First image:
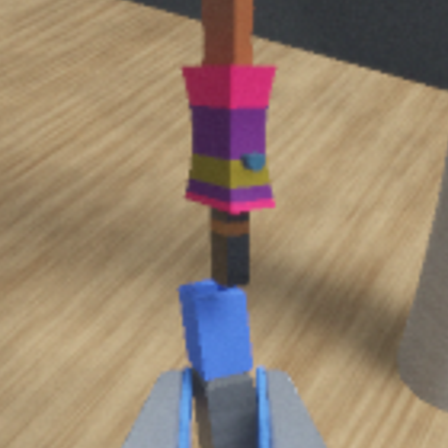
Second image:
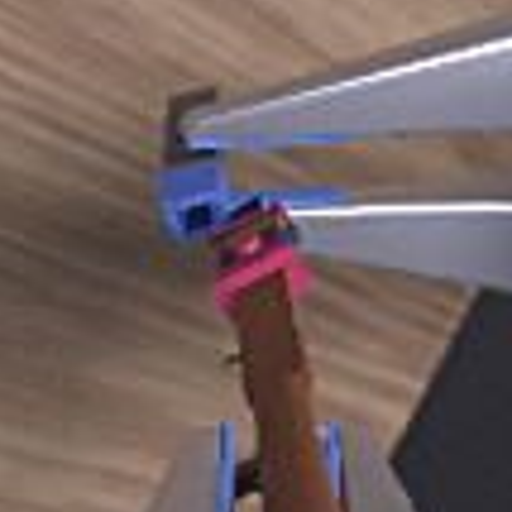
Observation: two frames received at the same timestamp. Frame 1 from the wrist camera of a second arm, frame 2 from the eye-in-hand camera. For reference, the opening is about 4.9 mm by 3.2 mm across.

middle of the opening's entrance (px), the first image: (210, 287)
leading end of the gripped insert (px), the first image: (229, 283)
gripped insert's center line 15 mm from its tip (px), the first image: (227, 147)
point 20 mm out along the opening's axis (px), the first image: (190, 118)
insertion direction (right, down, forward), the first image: [0.11, 0.95, 0.31]
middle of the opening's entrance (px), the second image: (195, 218)
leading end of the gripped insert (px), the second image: (248, 210)
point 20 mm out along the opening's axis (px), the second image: (194, 297)
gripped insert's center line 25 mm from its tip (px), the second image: (263, 293)
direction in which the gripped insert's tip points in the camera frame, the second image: [-0.10, -0.46, 0.88]
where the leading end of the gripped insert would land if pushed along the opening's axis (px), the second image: (248, 203)
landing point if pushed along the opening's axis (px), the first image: (231, 300)
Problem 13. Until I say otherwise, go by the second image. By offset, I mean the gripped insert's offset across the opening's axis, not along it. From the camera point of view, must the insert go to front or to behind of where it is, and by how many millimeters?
To behind, 2 mm
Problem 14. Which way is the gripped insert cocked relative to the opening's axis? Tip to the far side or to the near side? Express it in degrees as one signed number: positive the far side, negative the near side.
5
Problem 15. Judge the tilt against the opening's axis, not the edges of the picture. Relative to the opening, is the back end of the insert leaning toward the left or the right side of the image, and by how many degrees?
Toward the right side, 2 degrees
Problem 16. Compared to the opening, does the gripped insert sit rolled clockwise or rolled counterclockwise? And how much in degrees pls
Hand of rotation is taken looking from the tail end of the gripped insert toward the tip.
Hard to tell from this view: probably between 4° counterclockwise and 38° counterclockwise. A closer look or another angle would help.
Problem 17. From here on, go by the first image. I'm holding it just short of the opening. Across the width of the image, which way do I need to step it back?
To the left.
